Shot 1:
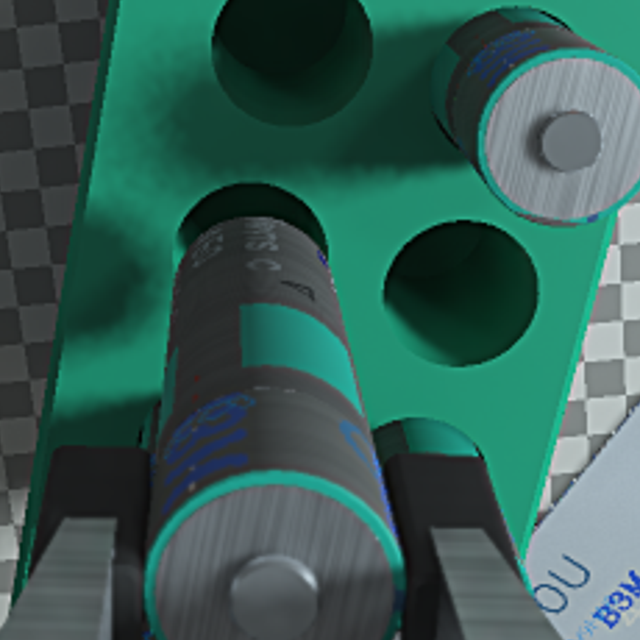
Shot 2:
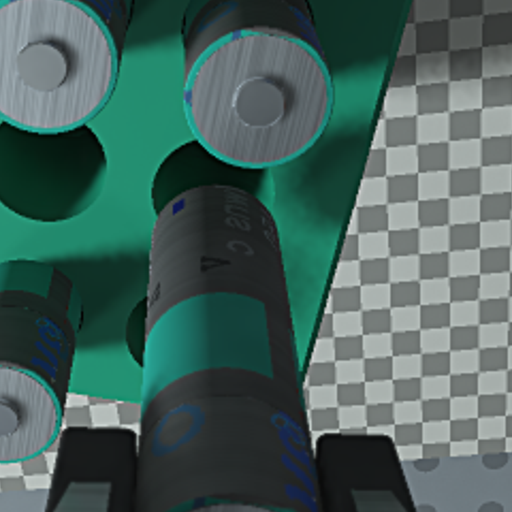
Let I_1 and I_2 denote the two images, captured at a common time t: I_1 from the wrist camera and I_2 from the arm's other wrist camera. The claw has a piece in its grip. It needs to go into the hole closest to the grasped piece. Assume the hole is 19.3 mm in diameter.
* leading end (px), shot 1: (253, 293)
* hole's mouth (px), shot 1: (250, 257)
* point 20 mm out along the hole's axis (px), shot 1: (254, 311)
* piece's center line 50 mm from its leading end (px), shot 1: (267, 495)
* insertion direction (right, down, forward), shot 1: [0.03, -0.26, 0.97]
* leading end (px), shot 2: (214, 241)
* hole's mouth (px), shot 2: (213, 194)
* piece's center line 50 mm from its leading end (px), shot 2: (225, 466)
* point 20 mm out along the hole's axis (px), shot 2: (215, 255)
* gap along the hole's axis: 15.0 mm
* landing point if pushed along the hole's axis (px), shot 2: (212, 196)
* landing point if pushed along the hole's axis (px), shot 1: (250, 254)

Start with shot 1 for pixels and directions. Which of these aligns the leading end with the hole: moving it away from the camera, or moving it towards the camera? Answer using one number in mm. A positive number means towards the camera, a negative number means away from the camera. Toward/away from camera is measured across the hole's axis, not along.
-0.4

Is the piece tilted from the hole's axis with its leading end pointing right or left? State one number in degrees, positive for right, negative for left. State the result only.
0

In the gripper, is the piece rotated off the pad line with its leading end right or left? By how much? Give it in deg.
0 deg
